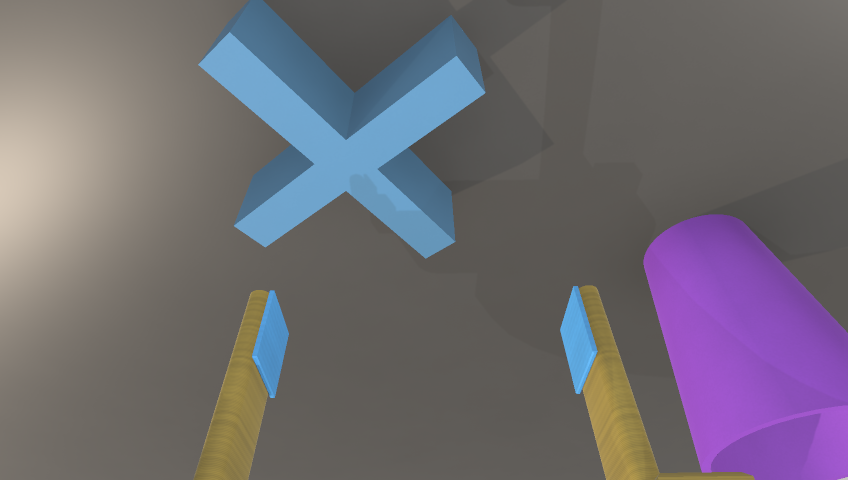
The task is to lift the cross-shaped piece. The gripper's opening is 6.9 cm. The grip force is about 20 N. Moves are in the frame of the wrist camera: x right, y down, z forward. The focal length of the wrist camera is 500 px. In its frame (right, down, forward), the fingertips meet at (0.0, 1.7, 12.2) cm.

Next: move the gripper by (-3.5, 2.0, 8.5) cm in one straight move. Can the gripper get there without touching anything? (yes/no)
yes

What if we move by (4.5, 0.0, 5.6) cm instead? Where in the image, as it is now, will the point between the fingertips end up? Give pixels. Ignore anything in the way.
(550, 288)

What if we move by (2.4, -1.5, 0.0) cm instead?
(521, 248)
